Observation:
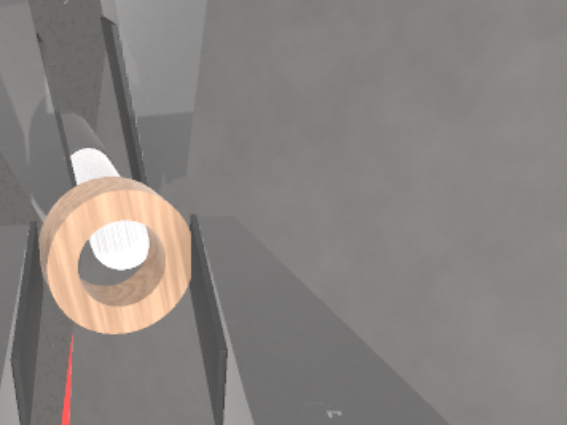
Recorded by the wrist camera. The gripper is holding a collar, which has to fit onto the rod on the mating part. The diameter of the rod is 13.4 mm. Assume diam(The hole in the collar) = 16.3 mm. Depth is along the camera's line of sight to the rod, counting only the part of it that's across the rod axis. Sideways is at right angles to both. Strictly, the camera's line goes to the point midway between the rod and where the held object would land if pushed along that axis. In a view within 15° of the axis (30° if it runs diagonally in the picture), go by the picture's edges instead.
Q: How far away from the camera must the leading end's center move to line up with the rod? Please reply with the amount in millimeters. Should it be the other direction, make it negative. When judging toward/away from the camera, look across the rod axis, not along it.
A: +3.8
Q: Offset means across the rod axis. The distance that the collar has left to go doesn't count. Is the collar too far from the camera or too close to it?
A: Too close to the camera, by 3.8 mm.
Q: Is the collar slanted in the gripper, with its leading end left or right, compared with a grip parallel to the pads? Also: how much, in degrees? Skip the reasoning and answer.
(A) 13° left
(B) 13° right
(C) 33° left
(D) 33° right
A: A
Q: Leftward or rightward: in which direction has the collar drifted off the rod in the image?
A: Leftward
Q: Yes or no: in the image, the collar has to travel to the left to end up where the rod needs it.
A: No
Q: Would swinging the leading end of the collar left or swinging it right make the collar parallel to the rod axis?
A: right
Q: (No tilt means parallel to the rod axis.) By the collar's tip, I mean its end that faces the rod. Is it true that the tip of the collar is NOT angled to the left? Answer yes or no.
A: no
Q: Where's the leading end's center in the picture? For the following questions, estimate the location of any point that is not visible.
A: (108, 246)
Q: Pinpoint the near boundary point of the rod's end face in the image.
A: (109, 210)
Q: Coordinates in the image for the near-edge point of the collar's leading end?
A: (78, 184)
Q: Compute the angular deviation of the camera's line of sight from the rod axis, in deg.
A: 20°
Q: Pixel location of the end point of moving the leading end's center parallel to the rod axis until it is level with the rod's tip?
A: (101, 230)
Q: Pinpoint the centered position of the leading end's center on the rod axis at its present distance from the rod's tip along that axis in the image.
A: (131, 255)
